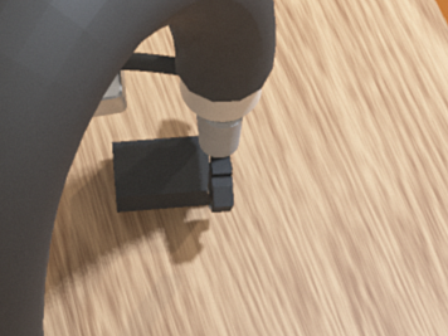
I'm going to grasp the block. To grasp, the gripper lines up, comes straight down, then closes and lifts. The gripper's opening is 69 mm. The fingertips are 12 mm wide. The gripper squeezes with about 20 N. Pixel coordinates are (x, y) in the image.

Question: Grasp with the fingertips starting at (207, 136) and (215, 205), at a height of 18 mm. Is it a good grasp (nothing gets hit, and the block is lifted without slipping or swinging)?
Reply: Yes.
